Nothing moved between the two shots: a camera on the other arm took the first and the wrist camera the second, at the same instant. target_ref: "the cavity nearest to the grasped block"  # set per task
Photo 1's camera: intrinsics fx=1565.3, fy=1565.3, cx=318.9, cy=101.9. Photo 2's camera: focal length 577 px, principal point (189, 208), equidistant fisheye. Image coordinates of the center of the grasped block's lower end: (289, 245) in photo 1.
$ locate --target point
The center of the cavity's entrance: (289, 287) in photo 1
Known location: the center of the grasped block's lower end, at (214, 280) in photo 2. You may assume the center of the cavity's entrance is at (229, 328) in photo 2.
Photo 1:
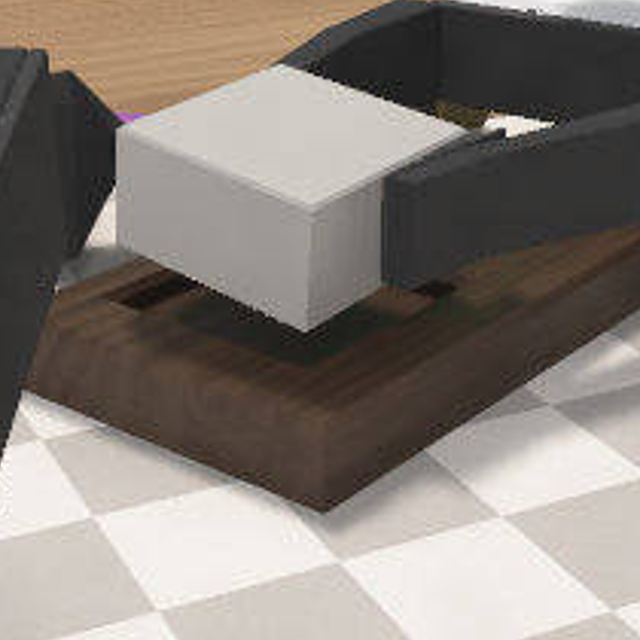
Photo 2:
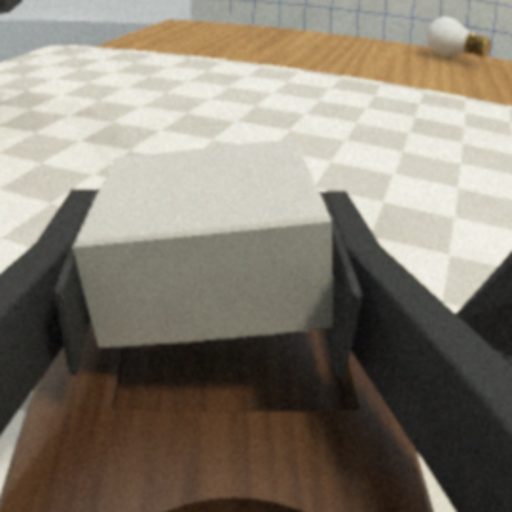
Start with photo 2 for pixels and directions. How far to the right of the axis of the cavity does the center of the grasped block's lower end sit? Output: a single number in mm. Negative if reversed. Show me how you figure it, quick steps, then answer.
Lower end at (214, 280), cavity at (229, 328)
Gap along the axis ≈ 10.1 mm
Pushed straight in, it lands at (214, 317)
Its miss has a component of 15.8 px to the left
Scale that way ≈ 4.55 px/mm
Offset = 15.8 / 4.55 = 3.5 mm
So: -3.5
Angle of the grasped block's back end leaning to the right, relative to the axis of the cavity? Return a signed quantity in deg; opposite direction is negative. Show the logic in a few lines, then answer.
Lower end at (214, 280)
20 mm back along its center line: (203, 194)
If it were straight, that would be at (216, 196)
The difference has a component of 12.9 px to the left
At about 5.1 px/mm, that's 12.9 / 5.1 = 2.5 mm
Its back end leans asin(2.5 / 20) = 7° that way, so its lower end points to the right
So: -7
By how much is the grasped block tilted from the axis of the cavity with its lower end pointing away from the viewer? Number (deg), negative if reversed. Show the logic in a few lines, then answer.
If it were straight, the grasped block would be seen about 55° from end-on
It's seen about 59° from end-on
Its back end leans 59 - 55 = 4° away from the viewer, so its lower end points toward the viewer
So: -4
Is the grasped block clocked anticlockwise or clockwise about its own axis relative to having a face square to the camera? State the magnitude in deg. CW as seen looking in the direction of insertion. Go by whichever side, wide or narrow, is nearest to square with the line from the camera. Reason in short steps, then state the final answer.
Across its lower end, its midline runs from (119, 288) to (311, 270)
Square to the camera, that would run from (118, 292) to (310, 267)
So it's rolled about 4° clockwise
So: clockwise, 4°
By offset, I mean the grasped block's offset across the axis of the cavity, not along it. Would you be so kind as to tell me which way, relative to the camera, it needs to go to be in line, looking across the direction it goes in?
Toward the camera
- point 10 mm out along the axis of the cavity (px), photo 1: (288, 235)
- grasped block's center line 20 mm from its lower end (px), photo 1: (294, 141)
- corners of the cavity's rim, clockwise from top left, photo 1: (110, 295), (275, 227), (464, 279), (306, 362)
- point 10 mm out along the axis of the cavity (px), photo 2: (231, 291)
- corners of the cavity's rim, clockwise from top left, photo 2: (136, 268), (317, 269), (350, 403), (110, 402)
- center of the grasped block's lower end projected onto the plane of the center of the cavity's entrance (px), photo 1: (289, 298)
